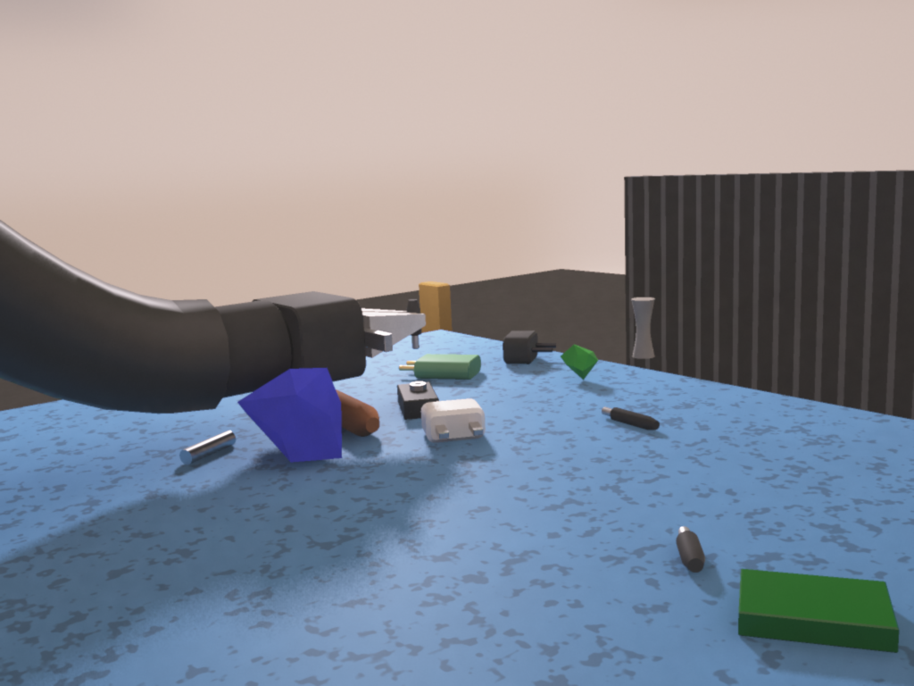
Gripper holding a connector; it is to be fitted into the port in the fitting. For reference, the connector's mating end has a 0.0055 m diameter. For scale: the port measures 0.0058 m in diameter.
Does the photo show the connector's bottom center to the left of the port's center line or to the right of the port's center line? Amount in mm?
0.1 mm left
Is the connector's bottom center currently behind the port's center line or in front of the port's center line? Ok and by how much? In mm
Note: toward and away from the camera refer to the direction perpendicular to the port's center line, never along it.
Can't tell exactly from this view: somewhere between 11.0 mm in front and 2.0 mm behind. A closer look or another angle would help.
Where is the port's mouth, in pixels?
(417, 383)
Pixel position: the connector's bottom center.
(415, 348)
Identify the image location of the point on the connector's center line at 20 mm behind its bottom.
(414, 322)
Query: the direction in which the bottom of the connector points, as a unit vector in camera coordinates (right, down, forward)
[0.05, 0.98, 0.19]
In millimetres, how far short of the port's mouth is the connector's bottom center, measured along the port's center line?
26.4 mm
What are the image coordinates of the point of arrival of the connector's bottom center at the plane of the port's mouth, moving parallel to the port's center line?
(417, 383)
